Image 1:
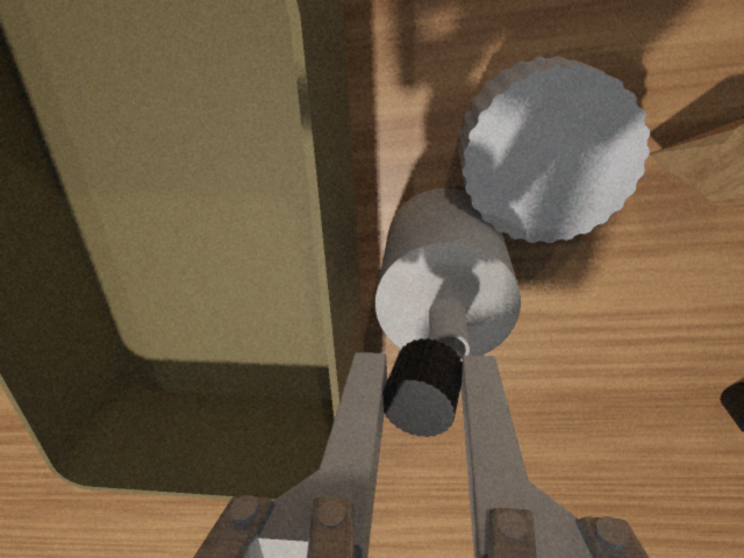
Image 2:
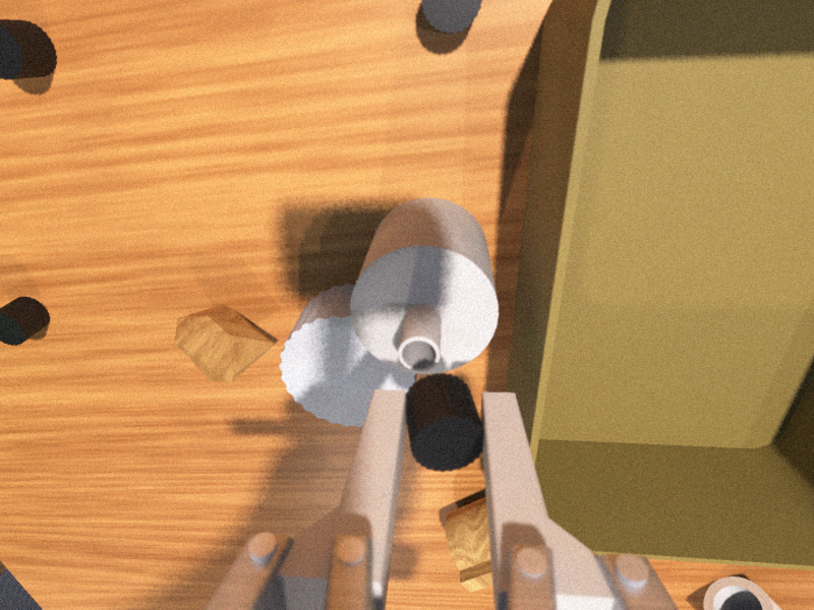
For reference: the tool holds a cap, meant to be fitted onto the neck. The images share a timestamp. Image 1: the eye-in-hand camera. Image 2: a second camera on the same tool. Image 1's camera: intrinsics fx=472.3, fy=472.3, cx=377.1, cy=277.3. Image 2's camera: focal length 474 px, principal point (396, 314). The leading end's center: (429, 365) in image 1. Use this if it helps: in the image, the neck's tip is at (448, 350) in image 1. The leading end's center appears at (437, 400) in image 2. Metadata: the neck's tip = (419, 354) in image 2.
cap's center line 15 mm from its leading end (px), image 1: (417, 407)
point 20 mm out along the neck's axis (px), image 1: (451, 401)
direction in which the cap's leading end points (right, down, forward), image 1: [0.28, -0.48, 0.83]
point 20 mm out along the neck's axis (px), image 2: (414, 403)
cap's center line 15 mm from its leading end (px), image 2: (448, 443)
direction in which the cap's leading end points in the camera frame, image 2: [-0.09, -0.50, 0.86]
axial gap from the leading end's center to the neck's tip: 12.8 mm
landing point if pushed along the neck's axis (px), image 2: (438, 369)
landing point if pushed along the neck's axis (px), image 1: (430, 335)
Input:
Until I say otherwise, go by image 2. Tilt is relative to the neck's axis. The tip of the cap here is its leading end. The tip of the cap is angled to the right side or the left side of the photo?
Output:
It is angled to the left side.
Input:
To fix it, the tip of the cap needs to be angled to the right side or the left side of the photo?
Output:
It needs to be angled to the right side.
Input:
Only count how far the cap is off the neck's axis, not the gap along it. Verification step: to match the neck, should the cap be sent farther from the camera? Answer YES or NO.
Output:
NO
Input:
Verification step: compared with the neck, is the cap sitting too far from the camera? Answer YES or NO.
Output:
YES
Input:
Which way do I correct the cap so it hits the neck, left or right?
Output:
left
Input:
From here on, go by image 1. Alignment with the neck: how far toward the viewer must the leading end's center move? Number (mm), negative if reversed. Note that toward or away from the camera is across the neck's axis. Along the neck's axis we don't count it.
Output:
-5.2
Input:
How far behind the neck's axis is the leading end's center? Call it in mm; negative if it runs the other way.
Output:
-5.2
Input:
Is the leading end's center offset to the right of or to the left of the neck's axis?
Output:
left
